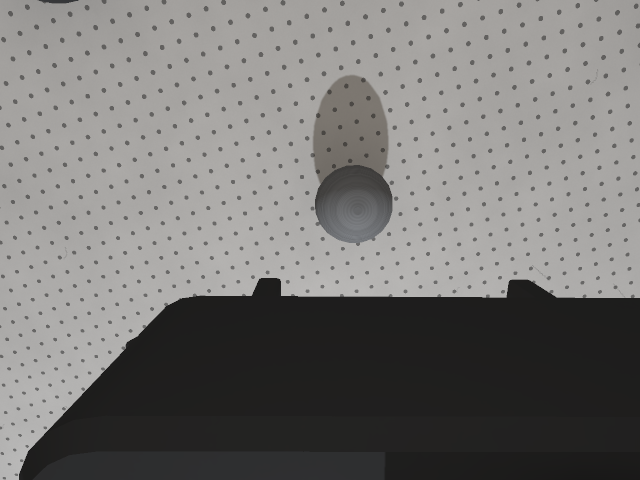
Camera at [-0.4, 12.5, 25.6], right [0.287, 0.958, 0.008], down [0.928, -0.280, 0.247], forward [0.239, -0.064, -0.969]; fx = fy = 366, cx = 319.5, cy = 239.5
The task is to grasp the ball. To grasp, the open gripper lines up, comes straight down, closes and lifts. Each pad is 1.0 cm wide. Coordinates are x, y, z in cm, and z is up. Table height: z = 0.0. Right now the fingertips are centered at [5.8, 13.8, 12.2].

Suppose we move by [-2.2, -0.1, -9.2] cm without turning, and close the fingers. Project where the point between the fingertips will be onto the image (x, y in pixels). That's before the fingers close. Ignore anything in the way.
[354, 205]

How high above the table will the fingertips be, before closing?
3.0 cm

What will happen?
It's held firmly, and lifts cleanly.
